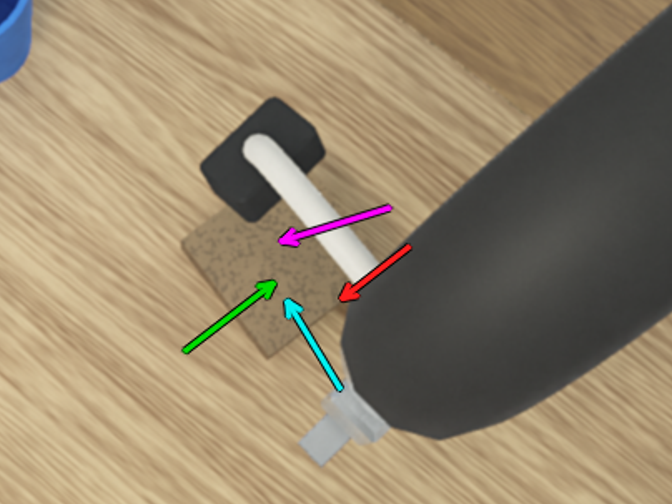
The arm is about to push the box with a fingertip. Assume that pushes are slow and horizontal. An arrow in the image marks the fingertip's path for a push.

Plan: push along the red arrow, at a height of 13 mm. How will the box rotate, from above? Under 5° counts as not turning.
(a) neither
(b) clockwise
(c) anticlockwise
b
